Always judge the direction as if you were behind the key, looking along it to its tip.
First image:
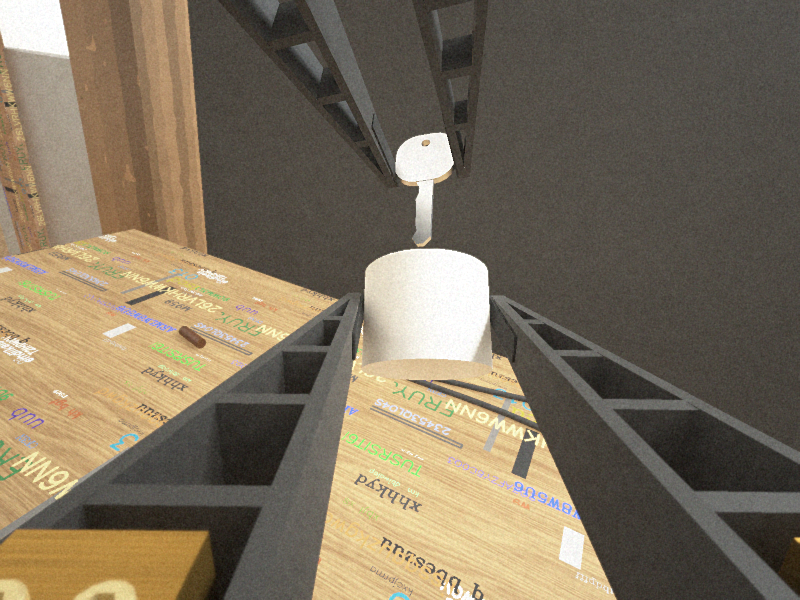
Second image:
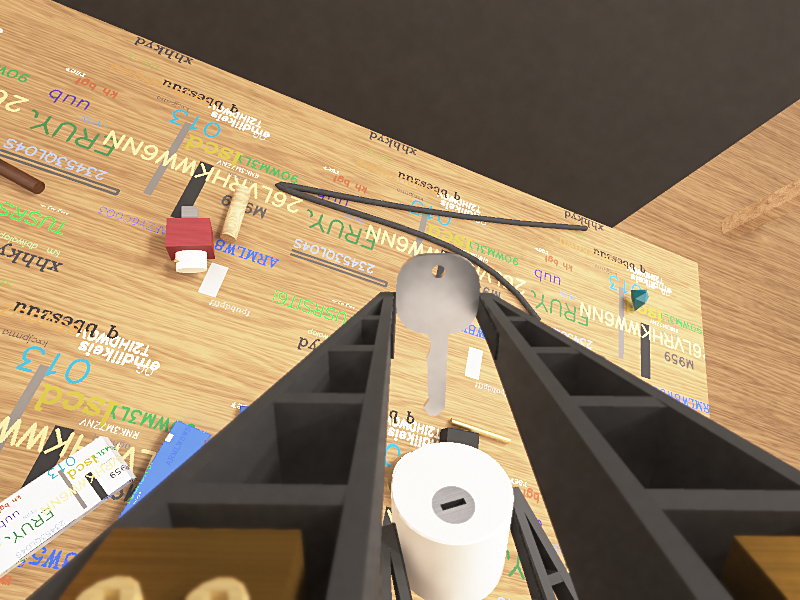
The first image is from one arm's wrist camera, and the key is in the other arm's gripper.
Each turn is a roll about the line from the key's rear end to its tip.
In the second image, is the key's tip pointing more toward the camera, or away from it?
Away
